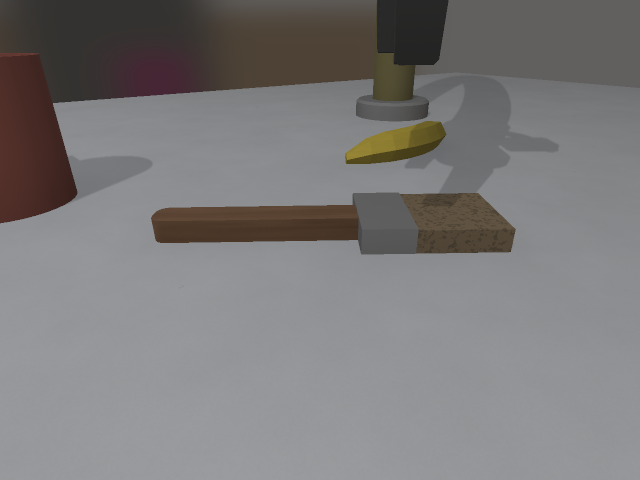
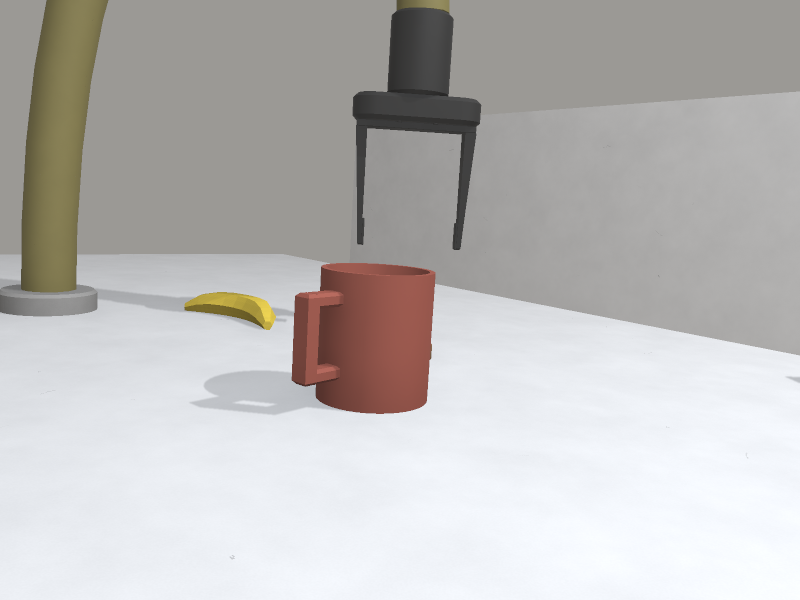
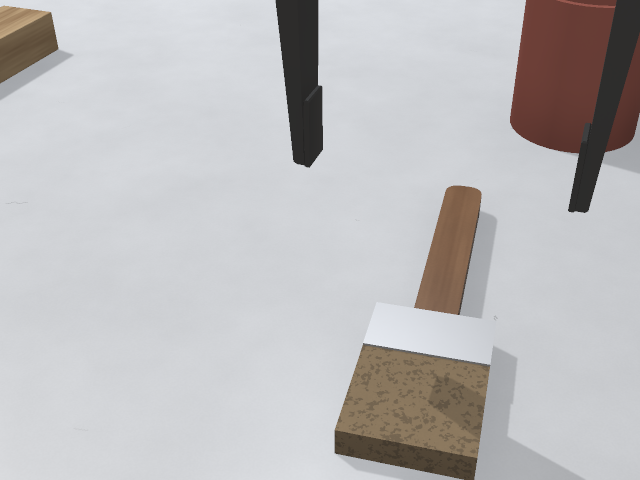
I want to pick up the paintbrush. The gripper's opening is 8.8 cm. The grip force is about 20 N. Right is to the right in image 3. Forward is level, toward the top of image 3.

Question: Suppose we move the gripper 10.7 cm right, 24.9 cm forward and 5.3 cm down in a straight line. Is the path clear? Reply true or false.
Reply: false
